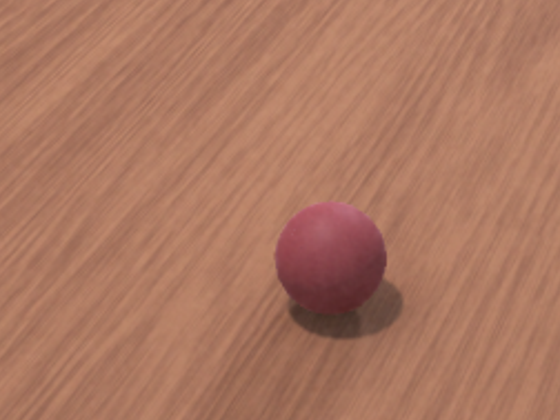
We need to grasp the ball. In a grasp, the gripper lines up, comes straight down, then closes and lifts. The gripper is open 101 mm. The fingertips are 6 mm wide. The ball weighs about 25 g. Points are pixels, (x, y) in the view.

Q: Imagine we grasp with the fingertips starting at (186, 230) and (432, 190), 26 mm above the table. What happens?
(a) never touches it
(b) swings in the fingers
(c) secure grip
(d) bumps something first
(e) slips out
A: a
